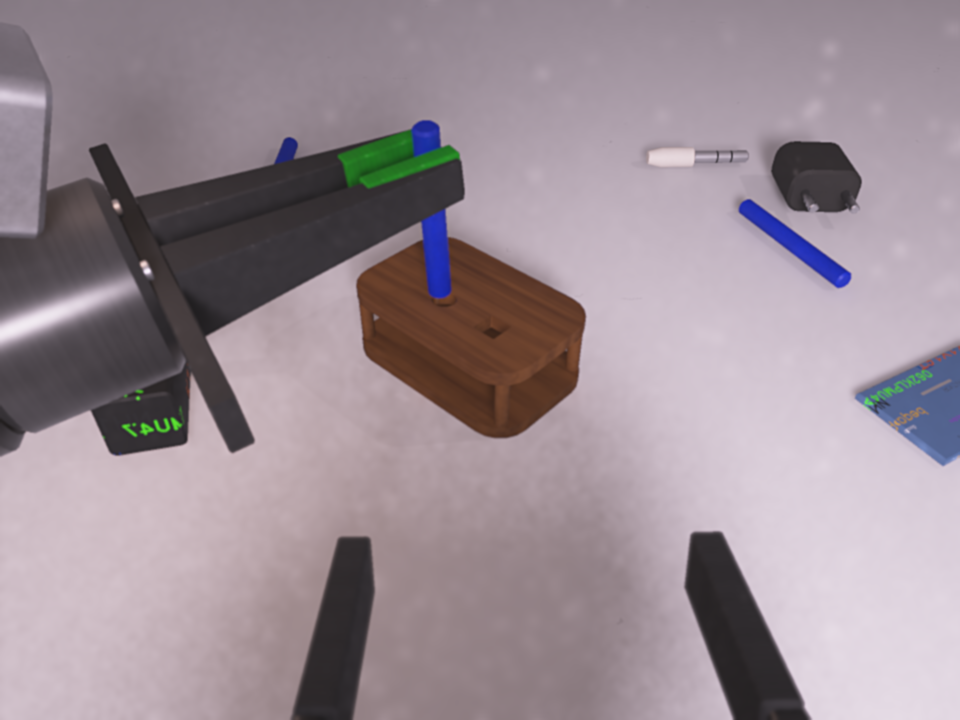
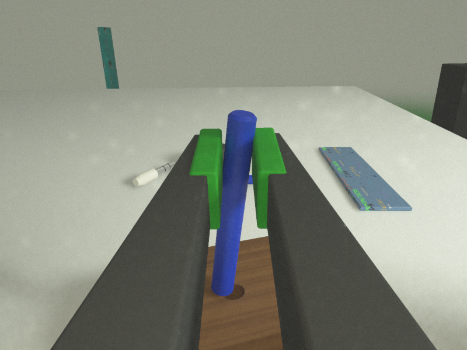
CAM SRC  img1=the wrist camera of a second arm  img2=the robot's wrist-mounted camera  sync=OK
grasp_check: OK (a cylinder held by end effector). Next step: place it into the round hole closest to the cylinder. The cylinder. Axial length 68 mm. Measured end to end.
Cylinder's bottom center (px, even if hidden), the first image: (440, 291)
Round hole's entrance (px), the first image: (444, 299)
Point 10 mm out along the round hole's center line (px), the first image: (443, 275)
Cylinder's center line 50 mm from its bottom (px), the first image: (429, 176)
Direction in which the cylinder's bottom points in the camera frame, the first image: [0.02, 0.64, 0.77]
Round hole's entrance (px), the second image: (232, 291)
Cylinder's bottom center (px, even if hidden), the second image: (222, 289)
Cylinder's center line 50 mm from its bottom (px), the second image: (236, 170)
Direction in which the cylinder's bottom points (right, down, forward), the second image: [-0.10, 0.88, 0.46]
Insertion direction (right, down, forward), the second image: [0.02, 0.93, 0.36]
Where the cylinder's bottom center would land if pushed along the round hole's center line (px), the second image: (222, 290)
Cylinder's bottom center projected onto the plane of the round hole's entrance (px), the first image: (440, 293)

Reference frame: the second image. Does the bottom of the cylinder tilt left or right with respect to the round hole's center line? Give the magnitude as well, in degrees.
Left, 6.7°

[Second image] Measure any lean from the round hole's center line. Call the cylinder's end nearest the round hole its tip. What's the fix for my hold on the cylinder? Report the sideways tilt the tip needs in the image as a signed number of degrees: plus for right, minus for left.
6.7°

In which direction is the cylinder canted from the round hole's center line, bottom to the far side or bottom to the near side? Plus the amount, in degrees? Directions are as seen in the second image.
Far side, 6.6°

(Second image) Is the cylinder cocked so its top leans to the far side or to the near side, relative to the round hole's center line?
Near side

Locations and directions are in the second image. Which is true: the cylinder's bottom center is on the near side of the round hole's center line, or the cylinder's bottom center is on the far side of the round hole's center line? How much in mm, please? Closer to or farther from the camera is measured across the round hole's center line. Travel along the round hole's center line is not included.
Far side, 0.5 mm
